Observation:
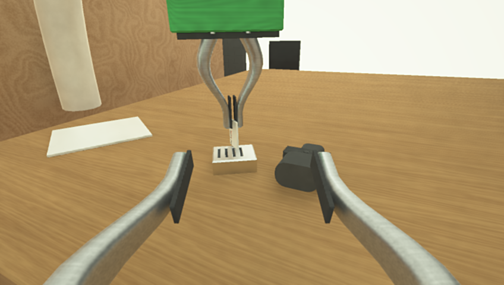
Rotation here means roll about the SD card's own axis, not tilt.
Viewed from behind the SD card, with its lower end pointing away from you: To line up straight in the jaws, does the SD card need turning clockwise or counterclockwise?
clockwise
